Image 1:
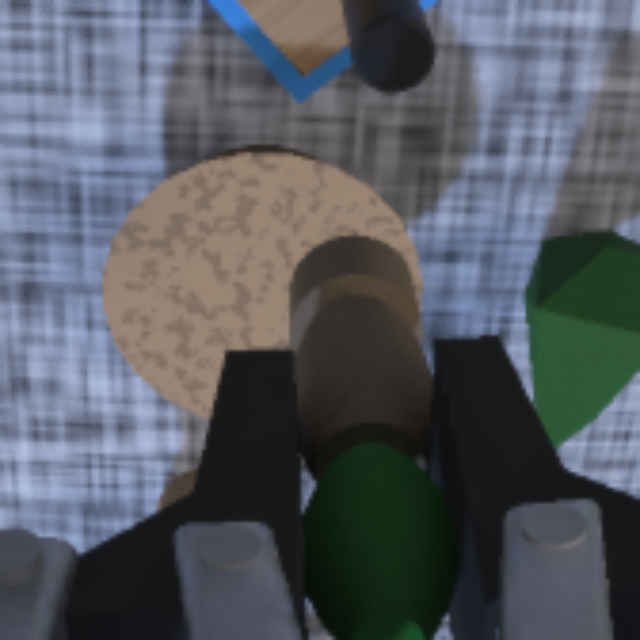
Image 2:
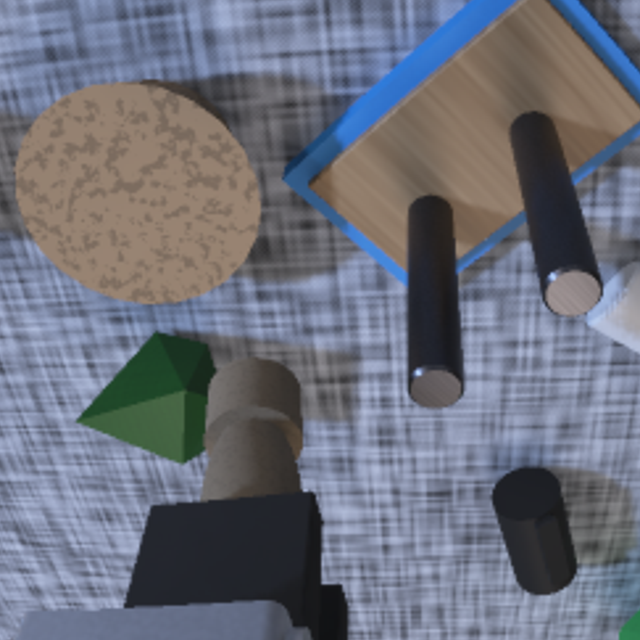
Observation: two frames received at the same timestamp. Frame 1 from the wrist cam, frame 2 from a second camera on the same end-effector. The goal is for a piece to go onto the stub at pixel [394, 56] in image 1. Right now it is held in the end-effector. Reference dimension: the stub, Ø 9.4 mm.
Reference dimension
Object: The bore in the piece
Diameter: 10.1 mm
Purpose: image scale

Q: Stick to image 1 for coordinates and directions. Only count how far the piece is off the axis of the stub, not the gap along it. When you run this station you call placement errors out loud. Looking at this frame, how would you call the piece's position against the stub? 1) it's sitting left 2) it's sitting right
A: 1
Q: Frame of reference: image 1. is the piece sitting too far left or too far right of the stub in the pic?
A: too far left
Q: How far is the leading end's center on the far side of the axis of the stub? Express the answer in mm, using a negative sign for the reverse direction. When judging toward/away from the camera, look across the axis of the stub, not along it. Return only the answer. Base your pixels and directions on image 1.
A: 27
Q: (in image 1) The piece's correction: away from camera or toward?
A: Toward the camera.
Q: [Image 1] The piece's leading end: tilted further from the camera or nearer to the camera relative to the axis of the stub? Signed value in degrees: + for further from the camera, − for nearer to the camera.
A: 6.7
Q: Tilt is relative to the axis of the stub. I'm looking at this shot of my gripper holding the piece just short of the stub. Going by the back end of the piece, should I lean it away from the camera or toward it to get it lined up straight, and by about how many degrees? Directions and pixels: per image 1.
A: Away from the camera, 6.7°
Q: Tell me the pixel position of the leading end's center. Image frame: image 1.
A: x=351, y=291
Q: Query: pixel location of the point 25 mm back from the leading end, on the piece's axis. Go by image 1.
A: x=362, y=396
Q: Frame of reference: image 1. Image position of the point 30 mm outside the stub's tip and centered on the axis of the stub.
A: x=425, y=177
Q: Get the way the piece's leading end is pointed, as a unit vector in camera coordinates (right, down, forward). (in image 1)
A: [0.02, -0.29, 0.96]
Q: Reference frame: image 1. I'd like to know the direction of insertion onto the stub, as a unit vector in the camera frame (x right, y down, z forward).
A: [0.00, -0.40, 0.92]
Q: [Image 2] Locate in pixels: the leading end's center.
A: x=255, y=393
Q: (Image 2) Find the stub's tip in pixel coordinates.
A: x=435, y=389
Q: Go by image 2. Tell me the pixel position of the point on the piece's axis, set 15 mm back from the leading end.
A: x=253, y=460
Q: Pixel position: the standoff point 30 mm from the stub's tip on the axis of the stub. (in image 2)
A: x=439, y=538
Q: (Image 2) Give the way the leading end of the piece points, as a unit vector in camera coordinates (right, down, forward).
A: [-0.06, -0.60, 0.80]
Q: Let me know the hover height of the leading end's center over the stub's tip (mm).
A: 3
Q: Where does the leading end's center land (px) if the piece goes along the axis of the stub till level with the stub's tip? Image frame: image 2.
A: x=257, y=378
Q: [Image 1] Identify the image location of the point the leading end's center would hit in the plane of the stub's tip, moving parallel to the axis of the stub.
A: x=349, y=277
